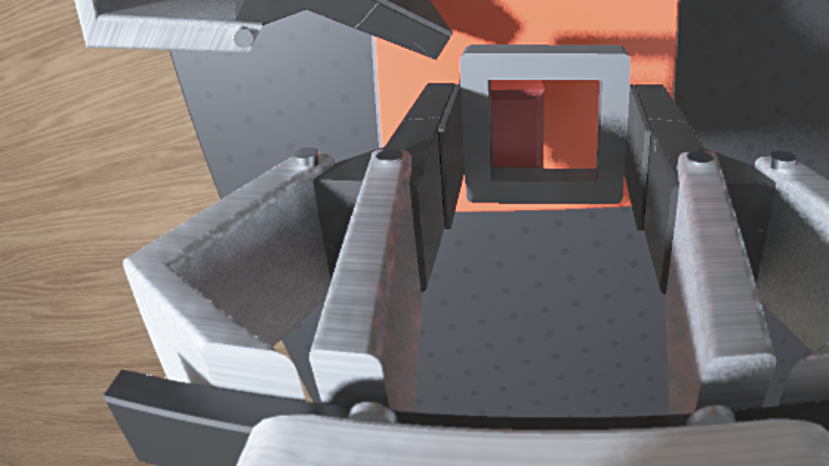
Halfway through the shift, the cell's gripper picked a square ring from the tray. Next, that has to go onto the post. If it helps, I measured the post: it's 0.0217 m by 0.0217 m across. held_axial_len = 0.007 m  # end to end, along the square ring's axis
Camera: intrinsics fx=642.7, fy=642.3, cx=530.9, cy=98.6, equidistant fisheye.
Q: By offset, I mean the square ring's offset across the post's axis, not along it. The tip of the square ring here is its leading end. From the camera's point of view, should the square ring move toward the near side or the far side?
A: Toward the far side.

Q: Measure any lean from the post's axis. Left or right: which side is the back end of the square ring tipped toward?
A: Left

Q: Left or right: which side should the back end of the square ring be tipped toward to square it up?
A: Right

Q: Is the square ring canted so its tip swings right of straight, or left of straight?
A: Right

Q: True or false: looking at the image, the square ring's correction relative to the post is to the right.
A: False

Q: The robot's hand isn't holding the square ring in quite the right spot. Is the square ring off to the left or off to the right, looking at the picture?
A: It's off to the right.

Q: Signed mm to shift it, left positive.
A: 11.1 mm

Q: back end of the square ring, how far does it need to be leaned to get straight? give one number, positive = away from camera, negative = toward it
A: -3°
